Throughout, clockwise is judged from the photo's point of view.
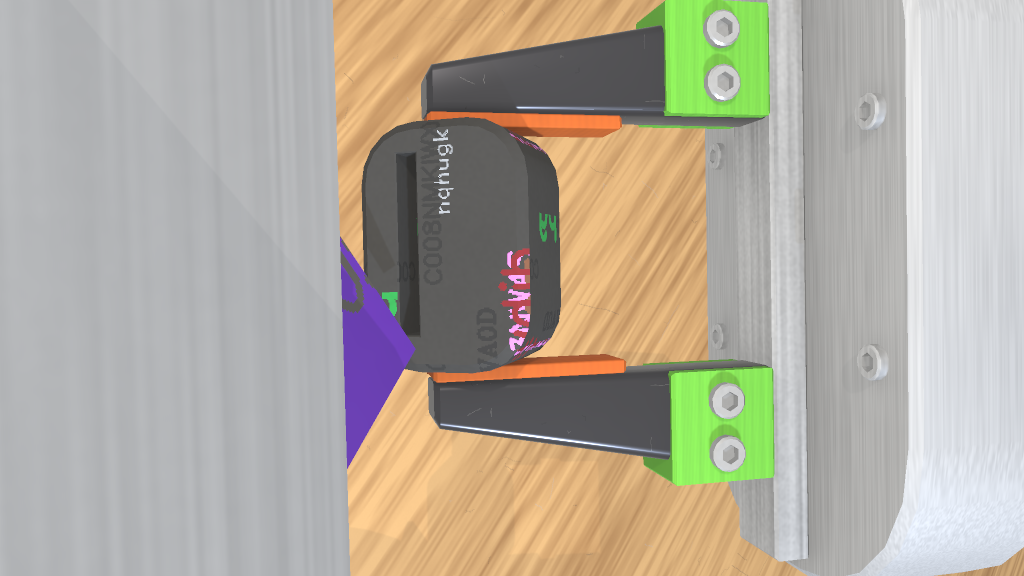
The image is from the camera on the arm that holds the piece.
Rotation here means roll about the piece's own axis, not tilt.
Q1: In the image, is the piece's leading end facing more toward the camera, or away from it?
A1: away
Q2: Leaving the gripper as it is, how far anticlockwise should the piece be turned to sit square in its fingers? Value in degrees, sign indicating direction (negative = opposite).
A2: -23
